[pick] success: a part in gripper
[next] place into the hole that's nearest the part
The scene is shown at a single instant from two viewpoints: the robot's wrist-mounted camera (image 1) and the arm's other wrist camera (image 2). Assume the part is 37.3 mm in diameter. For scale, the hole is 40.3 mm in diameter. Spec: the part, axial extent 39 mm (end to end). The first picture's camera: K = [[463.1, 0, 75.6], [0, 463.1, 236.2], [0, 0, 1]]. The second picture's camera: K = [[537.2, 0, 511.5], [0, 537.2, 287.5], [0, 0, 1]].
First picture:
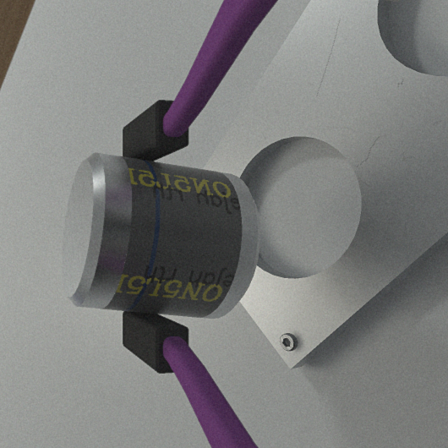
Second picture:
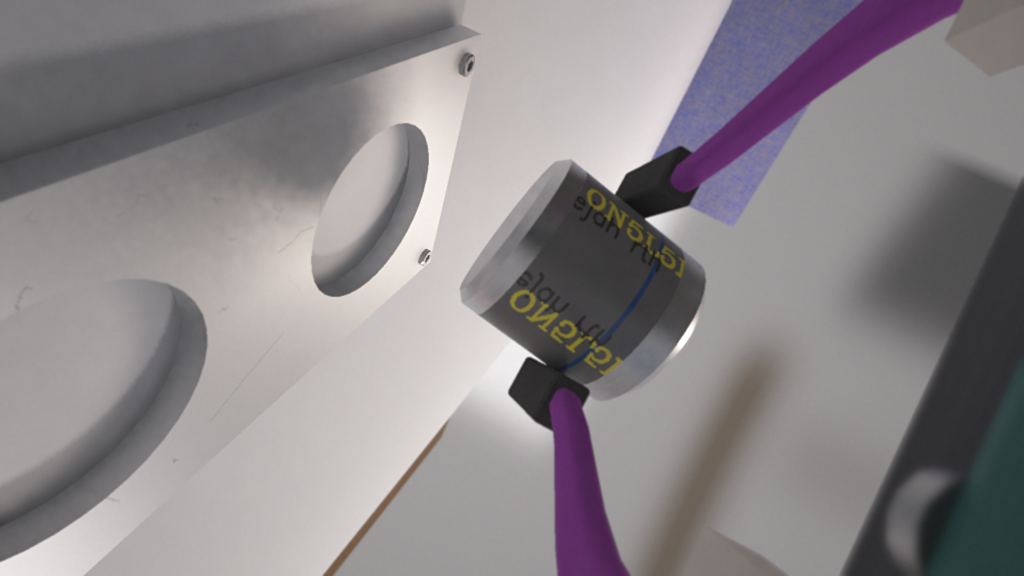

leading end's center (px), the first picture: (222, 246)
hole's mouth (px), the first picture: (288, 208)
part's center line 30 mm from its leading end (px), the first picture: (111, 232)
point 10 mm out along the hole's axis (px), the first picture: (265, 206)
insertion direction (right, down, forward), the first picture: [0.86, 0.00, 0.51]
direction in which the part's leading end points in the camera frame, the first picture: [0.97, 0.12, 0.20]
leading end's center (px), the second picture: (507, 225)
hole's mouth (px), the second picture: (376, 213)
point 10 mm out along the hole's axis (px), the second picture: (416, 234)
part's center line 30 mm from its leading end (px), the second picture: (616, 309)
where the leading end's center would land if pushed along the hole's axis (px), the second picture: (403, 172)
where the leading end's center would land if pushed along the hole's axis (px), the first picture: (285, 245)
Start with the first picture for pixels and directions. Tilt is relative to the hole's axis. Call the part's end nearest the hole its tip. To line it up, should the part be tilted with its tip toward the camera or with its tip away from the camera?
Tilt it 19° with its tip away from the camera.
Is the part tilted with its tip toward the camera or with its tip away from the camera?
It's tilted 19° with its tip toward the camera.
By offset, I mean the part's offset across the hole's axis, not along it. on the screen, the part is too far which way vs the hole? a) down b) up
a
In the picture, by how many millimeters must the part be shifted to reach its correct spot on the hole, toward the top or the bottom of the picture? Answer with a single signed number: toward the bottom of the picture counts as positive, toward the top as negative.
-10.8 mm
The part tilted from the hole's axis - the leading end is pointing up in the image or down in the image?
down
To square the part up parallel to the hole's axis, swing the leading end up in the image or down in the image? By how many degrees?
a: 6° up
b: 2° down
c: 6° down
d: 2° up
a
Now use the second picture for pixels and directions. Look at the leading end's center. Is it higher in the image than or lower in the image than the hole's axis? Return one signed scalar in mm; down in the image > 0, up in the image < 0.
-10.5
